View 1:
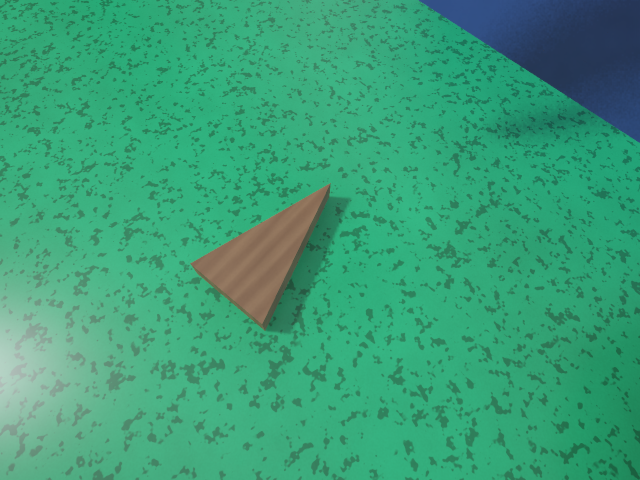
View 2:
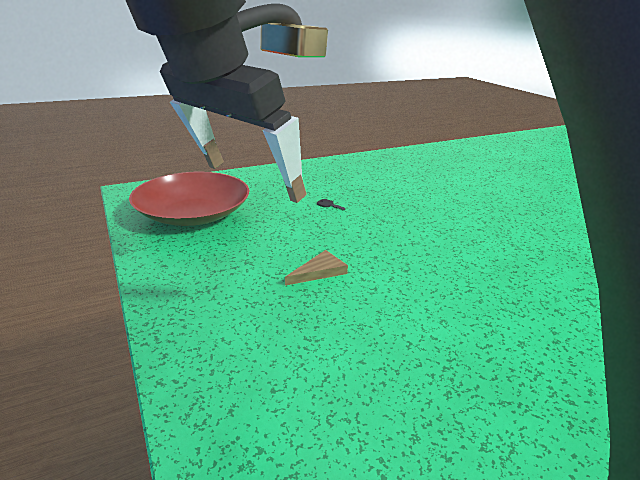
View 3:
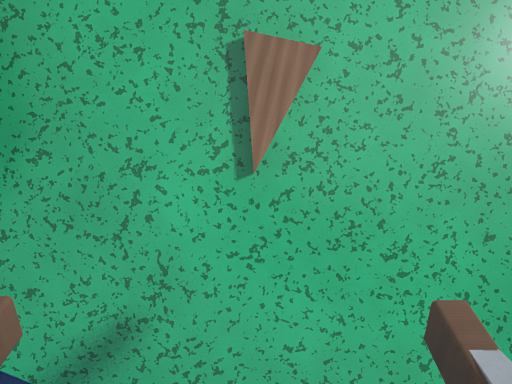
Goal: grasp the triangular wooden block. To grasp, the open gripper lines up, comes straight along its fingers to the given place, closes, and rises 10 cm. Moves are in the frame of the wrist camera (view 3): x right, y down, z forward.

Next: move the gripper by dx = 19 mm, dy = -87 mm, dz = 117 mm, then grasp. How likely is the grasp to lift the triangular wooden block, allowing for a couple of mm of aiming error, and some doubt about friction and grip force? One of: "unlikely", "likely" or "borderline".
borderline

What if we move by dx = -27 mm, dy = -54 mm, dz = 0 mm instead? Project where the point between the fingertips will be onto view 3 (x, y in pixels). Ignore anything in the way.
[115, 106]
